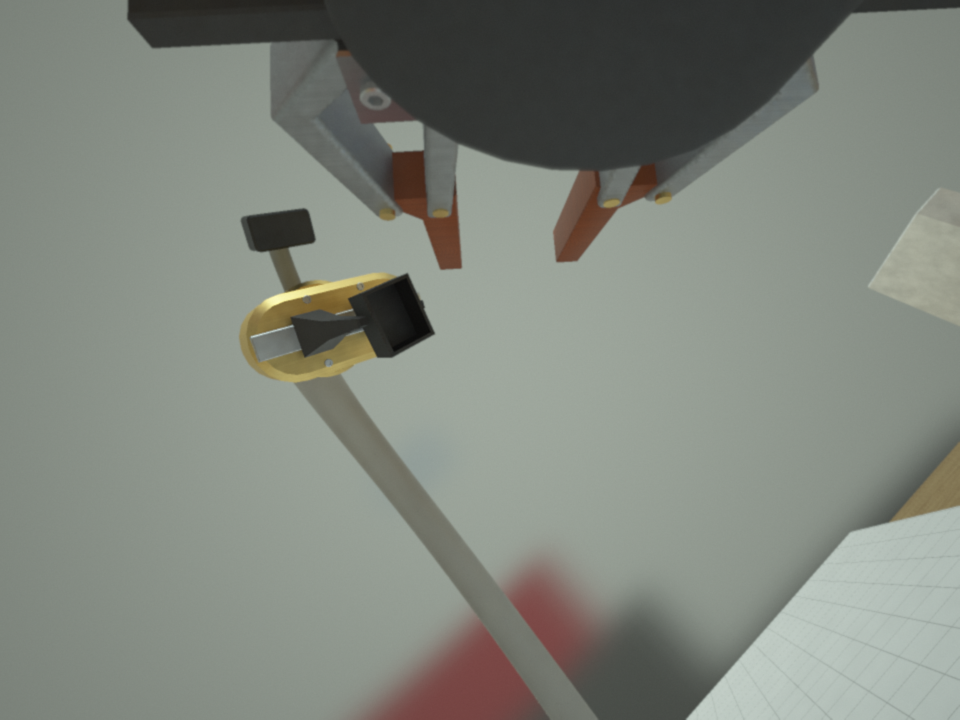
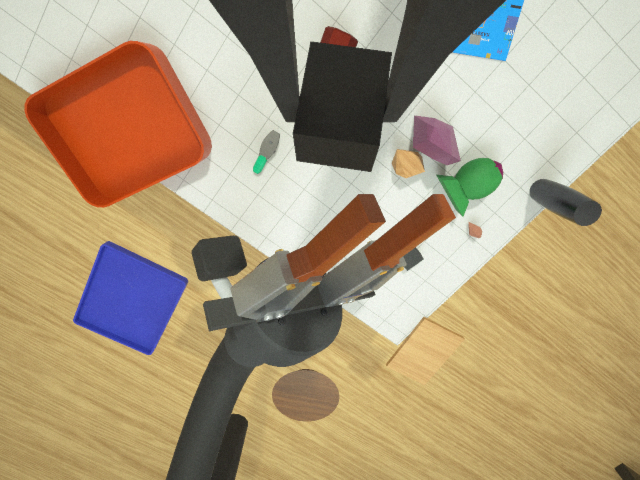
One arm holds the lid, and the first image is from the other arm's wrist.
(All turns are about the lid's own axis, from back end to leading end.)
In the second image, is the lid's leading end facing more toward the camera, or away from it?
Away
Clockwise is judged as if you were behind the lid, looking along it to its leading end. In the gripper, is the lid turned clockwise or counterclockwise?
Clockwise
